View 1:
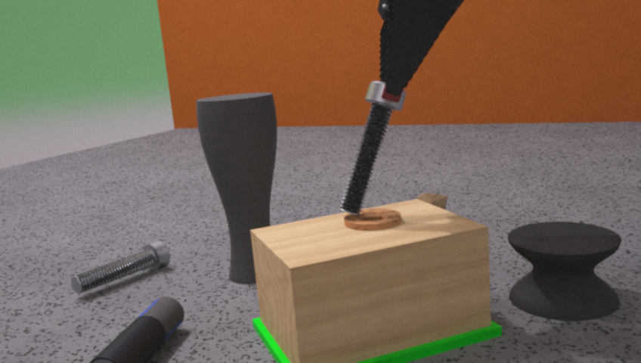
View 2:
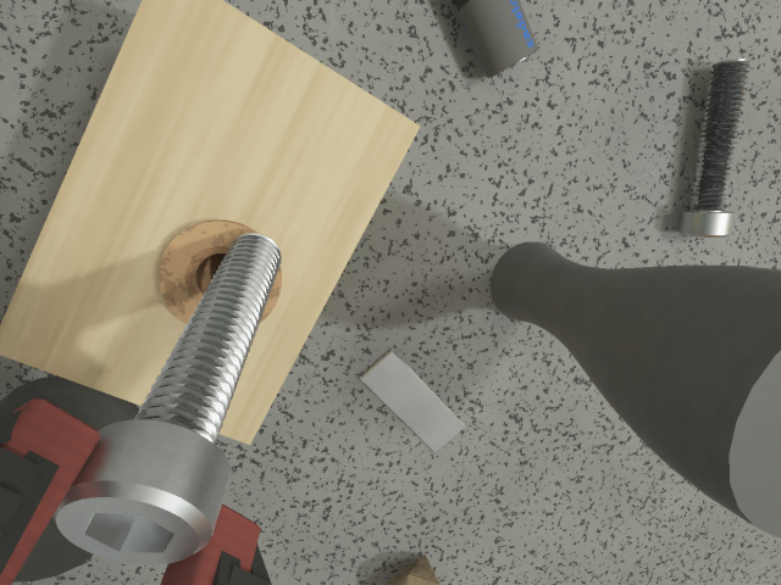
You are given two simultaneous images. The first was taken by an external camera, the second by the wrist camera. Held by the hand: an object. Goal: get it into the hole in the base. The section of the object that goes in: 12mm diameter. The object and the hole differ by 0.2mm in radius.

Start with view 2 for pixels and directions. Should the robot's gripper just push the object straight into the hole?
Not yet. Tilt the object's tail end 10.1° right and 21.8° up in the image, pivoting on its leading end. Move the object 0.0089 m left and 0.0065 m down in the image. Then slide it straight in.
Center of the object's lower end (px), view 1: (349, 212)
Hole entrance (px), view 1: (372, 216)
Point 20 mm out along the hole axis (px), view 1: (369, 176)
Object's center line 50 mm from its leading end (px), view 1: (379, 115)
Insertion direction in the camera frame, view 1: [0.08, 0.97, 0.21]
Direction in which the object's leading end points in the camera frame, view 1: [-0.29, 0.96, 0.03]
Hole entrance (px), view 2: (221, 280)
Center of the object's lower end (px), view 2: (257, 253)
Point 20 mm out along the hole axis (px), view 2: (205, 301)
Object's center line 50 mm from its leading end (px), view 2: (176, 431)
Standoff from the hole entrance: 0.0023 m
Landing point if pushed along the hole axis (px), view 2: (258, 252)
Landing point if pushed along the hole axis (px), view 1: (349, 217)
